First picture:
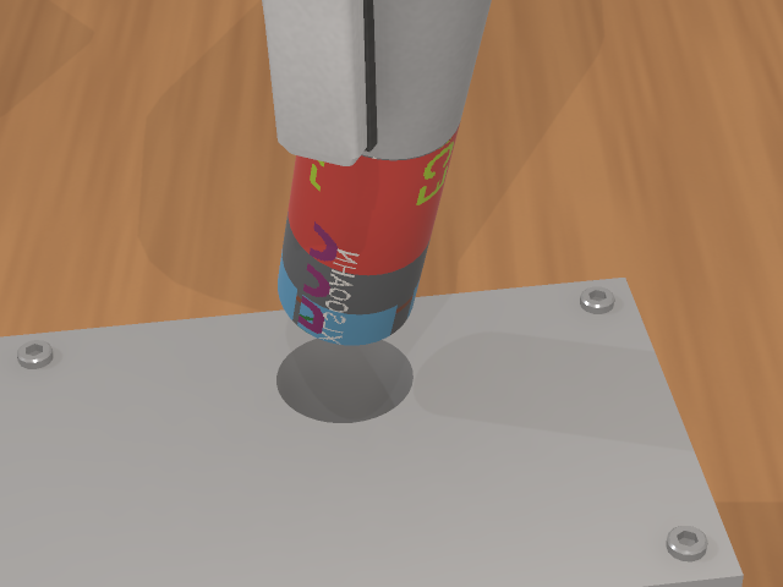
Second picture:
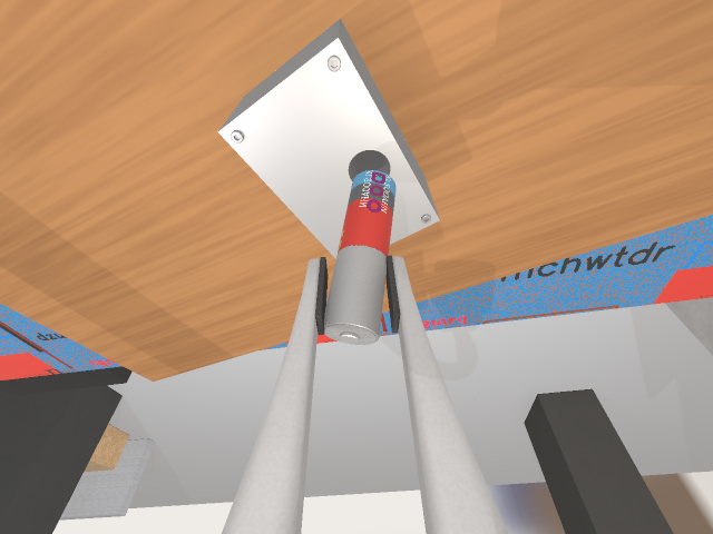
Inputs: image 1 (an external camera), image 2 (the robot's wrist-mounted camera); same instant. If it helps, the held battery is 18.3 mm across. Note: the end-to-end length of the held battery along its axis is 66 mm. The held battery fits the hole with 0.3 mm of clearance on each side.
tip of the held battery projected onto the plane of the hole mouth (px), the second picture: [372, 170]
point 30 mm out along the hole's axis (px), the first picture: [336, 197]
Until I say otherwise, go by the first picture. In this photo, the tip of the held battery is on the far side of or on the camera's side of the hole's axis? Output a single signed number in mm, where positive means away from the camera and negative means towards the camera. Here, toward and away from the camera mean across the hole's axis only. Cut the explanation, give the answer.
1.1
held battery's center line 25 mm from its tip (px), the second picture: [366, 234]
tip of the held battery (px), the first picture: [345, 291]
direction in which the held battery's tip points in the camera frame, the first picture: [-0.14, 0.60, 0.79]
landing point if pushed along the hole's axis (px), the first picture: [349, 371]
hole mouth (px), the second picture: [369, 170]
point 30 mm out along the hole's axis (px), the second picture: [373, 208]
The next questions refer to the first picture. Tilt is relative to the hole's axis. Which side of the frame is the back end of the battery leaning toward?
Right
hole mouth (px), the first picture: [344, 377]
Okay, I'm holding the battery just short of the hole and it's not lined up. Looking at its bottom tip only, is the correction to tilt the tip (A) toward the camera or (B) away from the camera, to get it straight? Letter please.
A
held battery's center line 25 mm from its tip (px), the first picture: [370, 167]
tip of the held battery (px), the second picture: [374, 186]
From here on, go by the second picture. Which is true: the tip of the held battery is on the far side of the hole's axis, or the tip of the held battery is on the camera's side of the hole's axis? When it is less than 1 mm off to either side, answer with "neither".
neither
